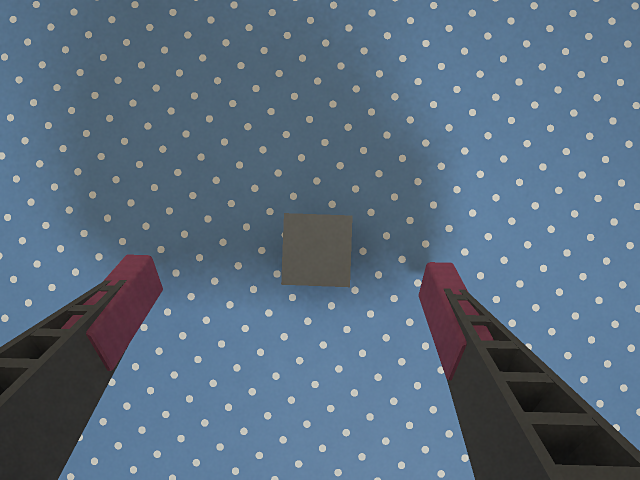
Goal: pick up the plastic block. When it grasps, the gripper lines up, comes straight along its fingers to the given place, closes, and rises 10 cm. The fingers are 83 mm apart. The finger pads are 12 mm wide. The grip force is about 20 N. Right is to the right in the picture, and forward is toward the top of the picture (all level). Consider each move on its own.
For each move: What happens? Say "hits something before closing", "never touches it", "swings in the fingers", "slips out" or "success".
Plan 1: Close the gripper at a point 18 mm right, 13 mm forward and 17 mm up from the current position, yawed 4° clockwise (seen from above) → never touches it
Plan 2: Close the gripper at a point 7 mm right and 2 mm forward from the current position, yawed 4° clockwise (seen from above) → success
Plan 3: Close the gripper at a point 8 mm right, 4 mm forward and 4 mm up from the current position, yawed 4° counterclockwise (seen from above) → success
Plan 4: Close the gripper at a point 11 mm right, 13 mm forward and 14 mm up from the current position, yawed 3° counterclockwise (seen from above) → never touches it
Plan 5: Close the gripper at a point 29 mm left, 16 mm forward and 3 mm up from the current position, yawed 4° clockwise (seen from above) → hits something before closing
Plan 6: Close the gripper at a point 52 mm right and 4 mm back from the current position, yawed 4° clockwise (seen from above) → hits something before closing
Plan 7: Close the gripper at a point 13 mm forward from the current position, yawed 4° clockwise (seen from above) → success
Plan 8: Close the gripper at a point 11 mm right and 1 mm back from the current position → success
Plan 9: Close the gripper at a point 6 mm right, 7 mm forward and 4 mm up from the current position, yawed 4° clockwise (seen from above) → success
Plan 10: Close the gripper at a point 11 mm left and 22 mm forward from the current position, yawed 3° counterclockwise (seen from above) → success
